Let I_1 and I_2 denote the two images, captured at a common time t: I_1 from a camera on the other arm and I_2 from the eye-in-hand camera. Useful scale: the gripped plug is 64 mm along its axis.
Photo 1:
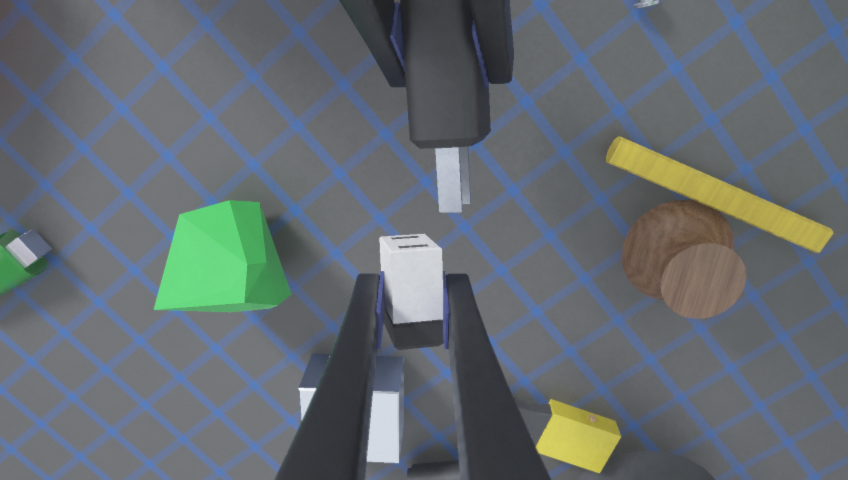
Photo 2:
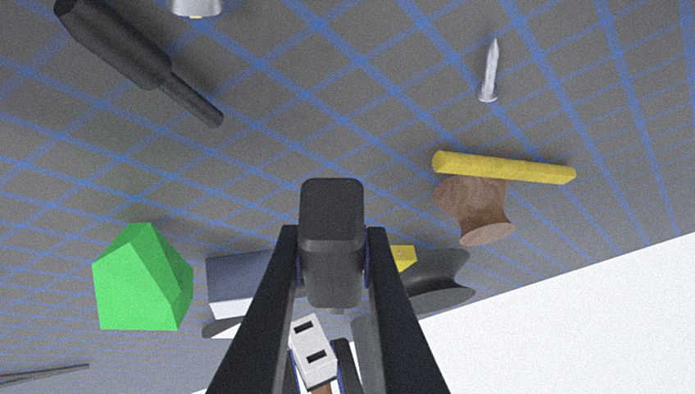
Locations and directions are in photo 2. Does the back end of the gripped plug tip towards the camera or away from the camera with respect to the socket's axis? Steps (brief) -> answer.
If it were straight, the gripped plug would be seen about 25° from end-on
It's seen about 23° from end-on
Its back end leans 25 - 23 = 2° towards the camera, so its tip points away from the camera
So: Towards
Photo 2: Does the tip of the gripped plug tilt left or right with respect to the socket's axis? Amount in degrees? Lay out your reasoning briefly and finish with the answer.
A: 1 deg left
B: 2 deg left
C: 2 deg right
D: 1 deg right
Tip at (336, 297)
50 mm back along its center line: (332, 233)
If it were straight, that would be at (336, 228)
The difference has a component of 4.4 px left
At about 3.2 px/mm, that's 4.4 / 3.2 = 1.4 mm
Its back end leans asin(1.4 / 50) = 2° that way, so its tip points right
So: C
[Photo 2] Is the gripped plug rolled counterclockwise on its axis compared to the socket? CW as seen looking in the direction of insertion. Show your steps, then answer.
Across its tip, its midline runs from (327, 297) to (344, 297)
Matched to the socket, that would run from (328, 300) to (343, 294)
So it's rolled about 26° clockwise
So: No
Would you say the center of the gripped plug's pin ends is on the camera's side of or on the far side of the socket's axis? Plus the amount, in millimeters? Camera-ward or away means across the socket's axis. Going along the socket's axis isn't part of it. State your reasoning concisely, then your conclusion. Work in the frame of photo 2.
Photo 2: tip at (336, 297), socket at (309, 341)
Photo 1: tip at (455, 208), socket at (409, 241)
Let g be the gap along the axis, d the offset away from photo 2's camera, and s the offset to the right in photo 2
s ≈ 10.7 mm
In photo 2 it looks 15.5 mm out along the axis: 0.35 g + 0.93 d - 0.07 s = 15.5
In photo 1 it looks 9.1 mm out along the axis: 0.98 g + 0.19 d - 0.04 s = 9.1
Solving: g = 6.8 mm, d = 14.9 mm
So: 14.9 mm to the far side
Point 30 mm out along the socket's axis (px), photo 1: (404, 127)
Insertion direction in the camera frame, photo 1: [0.04, 0.98, 0.20]
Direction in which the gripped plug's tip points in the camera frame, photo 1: [0.07, 0.97, 0.23]
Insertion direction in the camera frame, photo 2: [-0.01, 0.57, 0.82]
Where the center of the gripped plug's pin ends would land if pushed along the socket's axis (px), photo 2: (335, 304)
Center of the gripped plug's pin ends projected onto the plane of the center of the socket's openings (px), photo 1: (456, 231)
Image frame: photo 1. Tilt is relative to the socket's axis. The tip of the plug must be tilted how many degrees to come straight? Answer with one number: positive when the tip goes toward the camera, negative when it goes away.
+2°
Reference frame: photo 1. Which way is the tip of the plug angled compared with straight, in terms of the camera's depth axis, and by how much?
Away from the camera, 2°
